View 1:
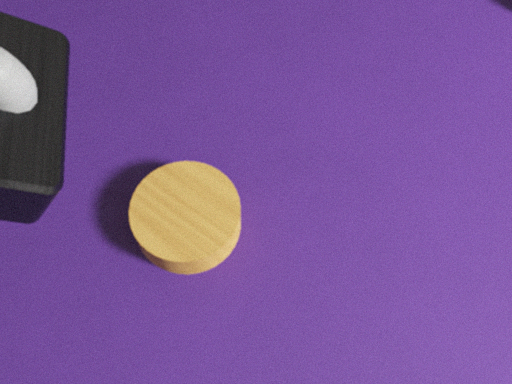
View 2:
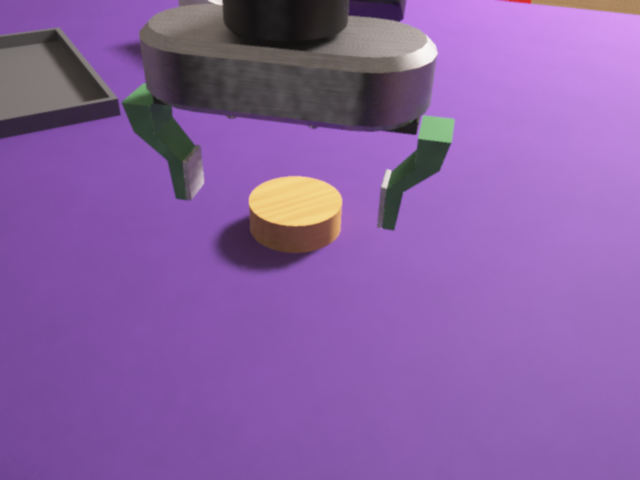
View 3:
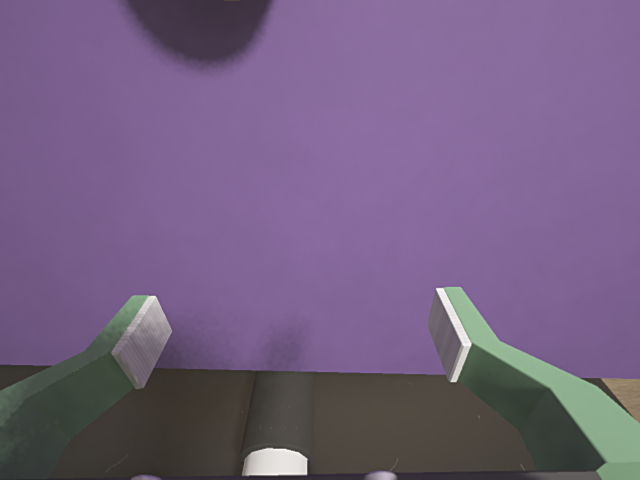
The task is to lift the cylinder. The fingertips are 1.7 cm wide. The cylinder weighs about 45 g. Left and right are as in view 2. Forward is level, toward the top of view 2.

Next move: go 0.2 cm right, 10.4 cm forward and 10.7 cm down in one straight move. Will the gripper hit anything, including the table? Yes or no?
Yes
